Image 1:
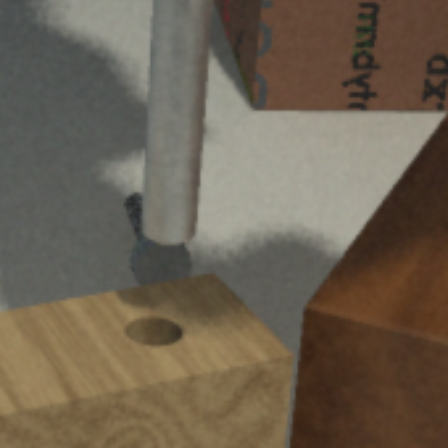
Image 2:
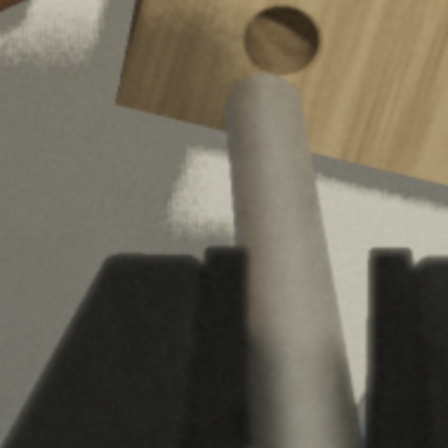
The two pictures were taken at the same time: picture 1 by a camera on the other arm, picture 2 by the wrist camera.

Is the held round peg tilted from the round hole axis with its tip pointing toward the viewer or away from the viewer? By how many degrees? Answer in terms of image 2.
away, 4 degrees
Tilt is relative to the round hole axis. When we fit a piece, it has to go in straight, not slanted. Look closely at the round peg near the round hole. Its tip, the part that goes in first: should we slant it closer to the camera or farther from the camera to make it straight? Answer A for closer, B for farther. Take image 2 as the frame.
A
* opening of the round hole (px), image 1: x=153, y=329
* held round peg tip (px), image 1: x=168, y=233
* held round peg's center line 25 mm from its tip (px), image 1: x=182, y=18
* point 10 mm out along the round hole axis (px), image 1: x=158, y=248
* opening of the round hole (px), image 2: x=281, y=42
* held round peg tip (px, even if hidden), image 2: x=263, y=106
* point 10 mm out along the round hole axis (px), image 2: x=280, y=97
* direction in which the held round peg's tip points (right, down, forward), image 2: [-0.08, -0.24, 0.97]
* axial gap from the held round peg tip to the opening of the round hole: 11.4 mm
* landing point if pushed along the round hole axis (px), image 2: x=265, y=43
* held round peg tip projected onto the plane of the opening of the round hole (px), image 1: x=162, y=325
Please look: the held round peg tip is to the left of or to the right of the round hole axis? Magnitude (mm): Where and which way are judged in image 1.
right, 1.0 mm
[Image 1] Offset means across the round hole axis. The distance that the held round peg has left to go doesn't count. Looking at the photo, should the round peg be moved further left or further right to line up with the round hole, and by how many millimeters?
Further left, 1.0 mm
